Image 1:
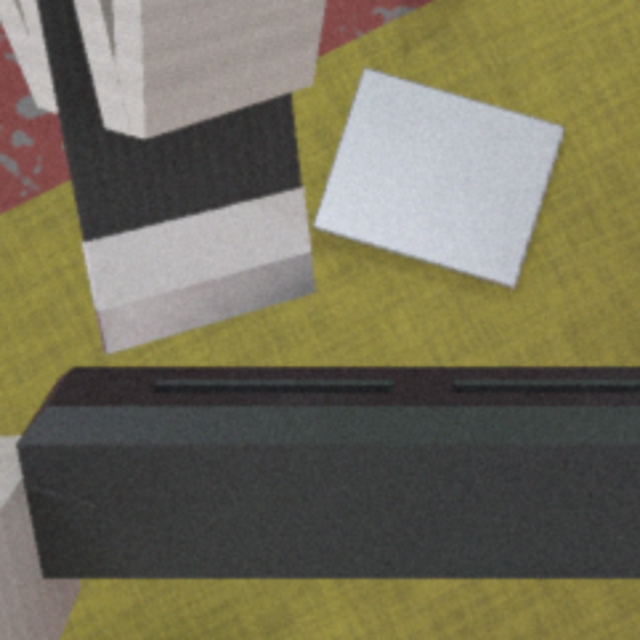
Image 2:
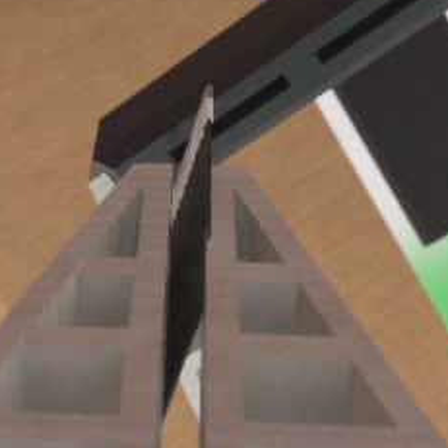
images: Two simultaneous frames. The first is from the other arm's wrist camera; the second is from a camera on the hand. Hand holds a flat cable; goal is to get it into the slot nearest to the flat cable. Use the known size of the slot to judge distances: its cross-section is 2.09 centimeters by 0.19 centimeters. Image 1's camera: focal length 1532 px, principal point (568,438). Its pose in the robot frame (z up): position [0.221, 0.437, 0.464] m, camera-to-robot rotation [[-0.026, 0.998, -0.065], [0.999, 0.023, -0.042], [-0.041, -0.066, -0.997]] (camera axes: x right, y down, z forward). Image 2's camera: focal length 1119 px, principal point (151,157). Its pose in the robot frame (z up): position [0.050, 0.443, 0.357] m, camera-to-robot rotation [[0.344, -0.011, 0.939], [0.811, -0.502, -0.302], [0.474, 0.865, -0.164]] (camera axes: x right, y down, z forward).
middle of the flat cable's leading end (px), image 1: (213,320)
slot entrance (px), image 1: (272,386)
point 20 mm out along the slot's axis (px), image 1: (249,168)
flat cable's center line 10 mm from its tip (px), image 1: (196,213)
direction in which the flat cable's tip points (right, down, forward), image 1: [0.03, 0.87, 0.49]
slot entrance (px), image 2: (228,120)
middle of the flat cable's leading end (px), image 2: (190,144)
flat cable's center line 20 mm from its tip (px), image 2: (188,220)
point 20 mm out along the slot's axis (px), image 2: (232,188)
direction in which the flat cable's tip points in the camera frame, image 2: [0.05, -0.50, 0.87]
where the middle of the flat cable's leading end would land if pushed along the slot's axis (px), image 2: (190,127)
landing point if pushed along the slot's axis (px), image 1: (219,374)

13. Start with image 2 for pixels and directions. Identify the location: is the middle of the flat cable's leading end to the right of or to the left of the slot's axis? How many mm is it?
5.5 mm left

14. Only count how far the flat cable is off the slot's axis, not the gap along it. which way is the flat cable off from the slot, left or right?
left

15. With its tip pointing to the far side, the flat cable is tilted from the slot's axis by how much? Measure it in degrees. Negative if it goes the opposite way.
-1.2

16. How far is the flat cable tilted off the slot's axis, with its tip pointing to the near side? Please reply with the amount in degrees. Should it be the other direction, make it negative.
1.2

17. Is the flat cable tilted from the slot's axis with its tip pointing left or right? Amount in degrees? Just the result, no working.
0.9° right

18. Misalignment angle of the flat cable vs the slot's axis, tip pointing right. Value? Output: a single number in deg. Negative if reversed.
0.9

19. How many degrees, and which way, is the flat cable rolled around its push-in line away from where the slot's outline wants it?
36.5° counterclockwise.

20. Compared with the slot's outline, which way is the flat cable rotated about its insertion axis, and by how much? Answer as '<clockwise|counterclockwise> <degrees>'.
counterclockwise 36.5

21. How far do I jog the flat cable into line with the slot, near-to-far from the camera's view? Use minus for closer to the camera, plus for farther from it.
-1.0 mm

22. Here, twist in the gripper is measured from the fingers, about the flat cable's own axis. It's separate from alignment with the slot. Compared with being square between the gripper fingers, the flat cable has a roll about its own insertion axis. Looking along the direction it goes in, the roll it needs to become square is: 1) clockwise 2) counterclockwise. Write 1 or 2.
2

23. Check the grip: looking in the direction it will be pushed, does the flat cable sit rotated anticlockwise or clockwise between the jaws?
It sits rotated clockwise between the jaws.

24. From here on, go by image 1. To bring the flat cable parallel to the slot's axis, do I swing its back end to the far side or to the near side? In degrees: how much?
0.1° to the far side

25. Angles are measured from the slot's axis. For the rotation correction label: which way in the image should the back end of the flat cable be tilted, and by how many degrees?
Right, 1.6°

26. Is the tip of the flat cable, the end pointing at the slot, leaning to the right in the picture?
Yes
